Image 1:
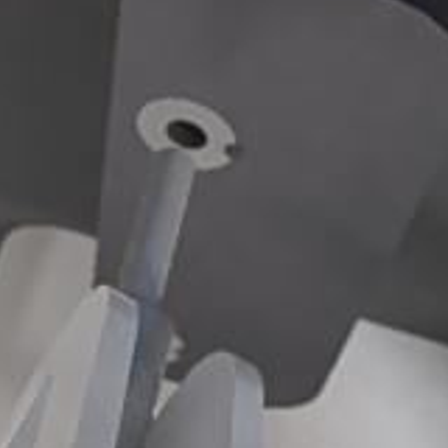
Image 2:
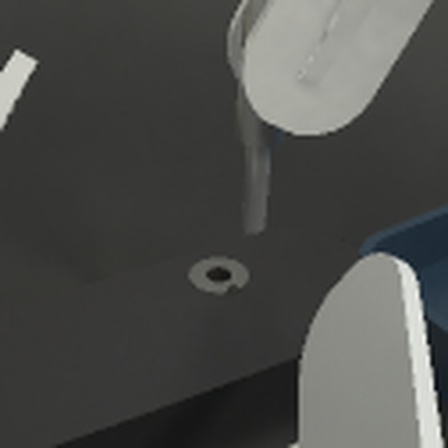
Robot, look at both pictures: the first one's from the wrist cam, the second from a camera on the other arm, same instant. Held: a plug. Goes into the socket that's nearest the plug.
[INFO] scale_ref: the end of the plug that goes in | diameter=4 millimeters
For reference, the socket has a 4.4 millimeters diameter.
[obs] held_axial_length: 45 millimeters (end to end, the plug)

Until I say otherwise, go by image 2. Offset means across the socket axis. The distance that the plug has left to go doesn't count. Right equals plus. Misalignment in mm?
5.6 mm
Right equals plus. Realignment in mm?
-5.6 mm
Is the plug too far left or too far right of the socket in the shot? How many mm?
Right, 5.6 mm
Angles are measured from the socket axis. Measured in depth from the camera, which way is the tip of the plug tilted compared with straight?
Away from the camera
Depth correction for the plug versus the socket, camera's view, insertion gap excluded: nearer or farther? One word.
nearer
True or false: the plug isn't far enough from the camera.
False
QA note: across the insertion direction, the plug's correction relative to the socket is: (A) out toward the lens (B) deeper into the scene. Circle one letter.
A
